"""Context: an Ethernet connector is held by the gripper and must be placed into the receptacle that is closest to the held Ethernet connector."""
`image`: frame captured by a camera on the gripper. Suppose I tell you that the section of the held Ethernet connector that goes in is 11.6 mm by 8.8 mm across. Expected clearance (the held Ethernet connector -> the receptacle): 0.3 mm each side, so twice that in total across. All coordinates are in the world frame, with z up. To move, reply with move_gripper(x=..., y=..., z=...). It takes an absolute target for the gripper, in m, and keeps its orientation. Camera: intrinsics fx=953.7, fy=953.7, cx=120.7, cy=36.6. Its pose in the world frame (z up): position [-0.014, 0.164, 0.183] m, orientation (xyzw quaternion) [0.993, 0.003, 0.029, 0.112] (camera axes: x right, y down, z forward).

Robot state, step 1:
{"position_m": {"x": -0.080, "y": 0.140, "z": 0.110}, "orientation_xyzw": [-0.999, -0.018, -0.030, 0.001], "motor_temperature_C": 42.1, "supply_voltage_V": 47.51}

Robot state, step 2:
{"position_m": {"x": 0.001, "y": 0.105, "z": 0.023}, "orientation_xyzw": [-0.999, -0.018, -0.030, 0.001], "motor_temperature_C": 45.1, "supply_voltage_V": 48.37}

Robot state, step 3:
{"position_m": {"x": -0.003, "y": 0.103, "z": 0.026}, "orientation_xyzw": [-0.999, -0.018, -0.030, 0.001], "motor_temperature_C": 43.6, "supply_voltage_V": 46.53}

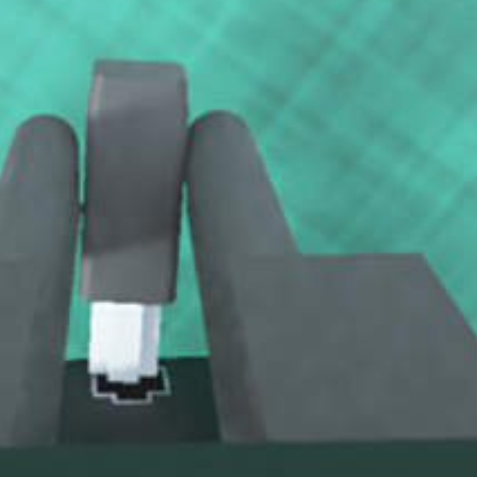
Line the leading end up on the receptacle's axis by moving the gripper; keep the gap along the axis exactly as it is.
move_gripper(x=-0.002, y=0.103, z=0.031)
